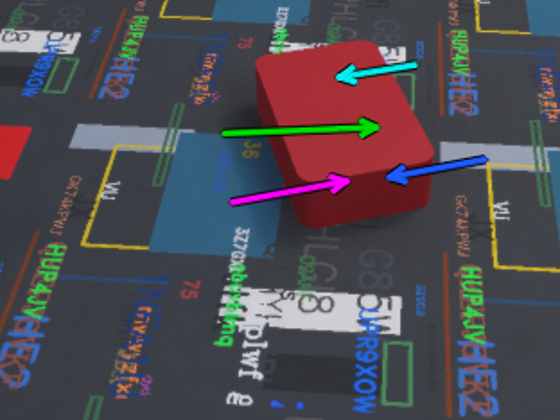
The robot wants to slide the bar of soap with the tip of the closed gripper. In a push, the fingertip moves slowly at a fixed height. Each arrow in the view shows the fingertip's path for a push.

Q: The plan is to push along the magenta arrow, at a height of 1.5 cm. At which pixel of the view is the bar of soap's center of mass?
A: (339, 128)

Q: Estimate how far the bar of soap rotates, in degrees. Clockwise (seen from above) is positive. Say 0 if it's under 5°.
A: -21
